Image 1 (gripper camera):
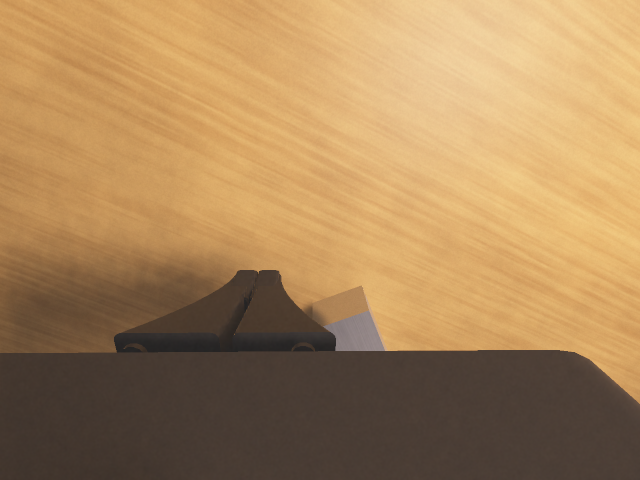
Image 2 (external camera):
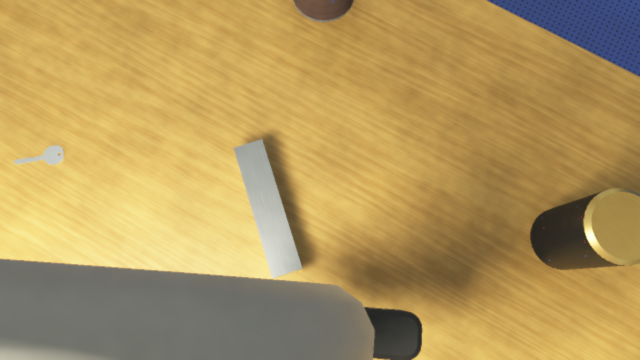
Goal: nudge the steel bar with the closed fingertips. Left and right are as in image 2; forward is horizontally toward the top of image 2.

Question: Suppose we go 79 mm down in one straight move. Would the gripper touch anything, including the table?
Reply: Yes
